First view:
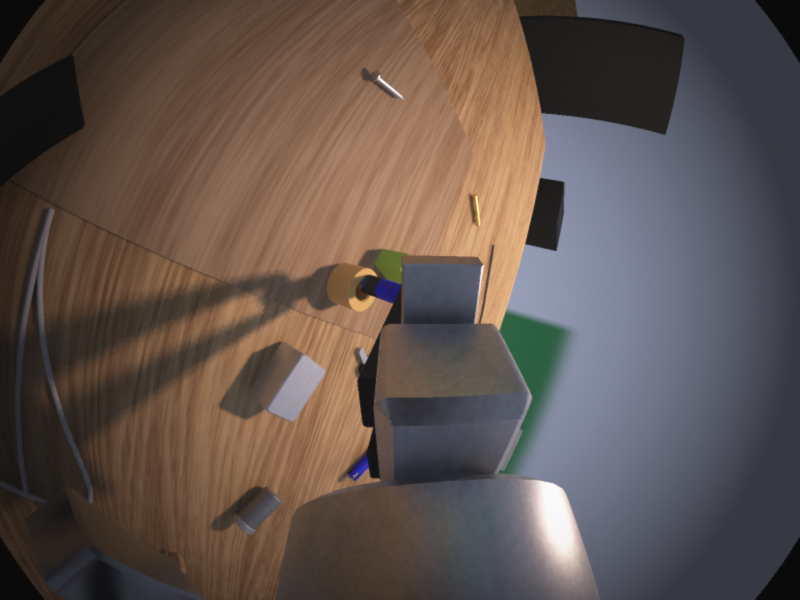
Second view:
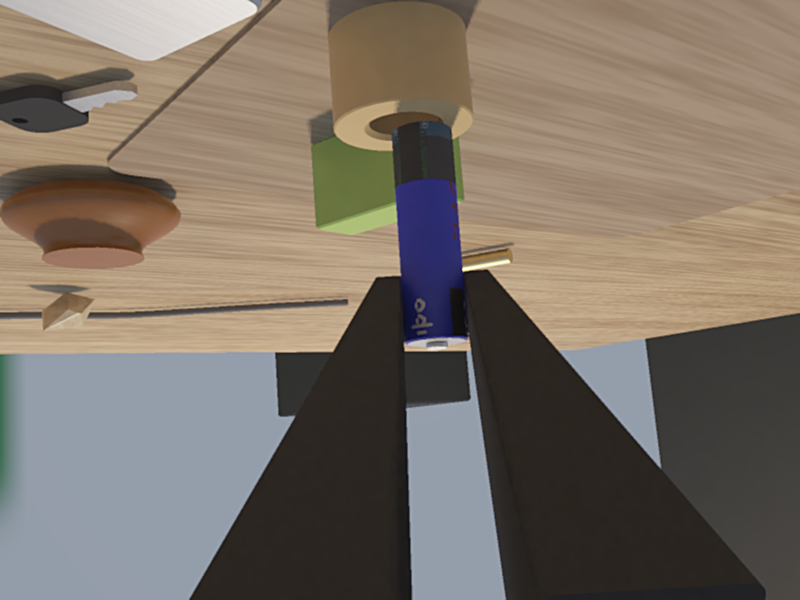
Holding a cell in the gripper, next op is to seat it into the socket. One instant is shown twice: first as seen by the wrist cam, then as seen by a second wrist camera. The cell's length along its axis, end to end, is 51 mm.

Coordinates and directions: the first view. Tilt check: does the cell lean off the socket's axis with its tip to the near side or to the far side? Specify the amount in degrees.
far side, 1°

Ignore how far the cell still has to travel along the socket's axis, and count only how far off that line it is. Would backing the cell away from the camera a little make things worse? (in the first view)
Yes
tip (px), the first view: (367, 283)
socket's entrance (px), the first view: (364, 290)
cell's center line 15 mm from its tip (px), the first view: (382, 289)
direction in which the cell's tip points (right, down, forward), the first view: [-0.80, -0.28, 0.54]
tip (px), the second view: (421, 132)
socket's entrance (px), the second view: (403, 127)
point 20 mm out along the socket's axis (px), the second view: (410, 210)
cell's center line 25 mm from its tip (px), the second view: (428, 234)
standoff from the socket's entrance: 0 mm
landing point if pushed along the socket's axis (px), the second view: (421, 130)
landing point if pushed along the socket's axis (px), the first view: (366, 283)

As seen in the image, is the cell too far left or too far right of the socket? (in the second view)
Too far right

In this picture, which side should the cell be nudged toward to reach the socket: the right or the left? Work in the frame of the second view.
It should be nudged toward the left.
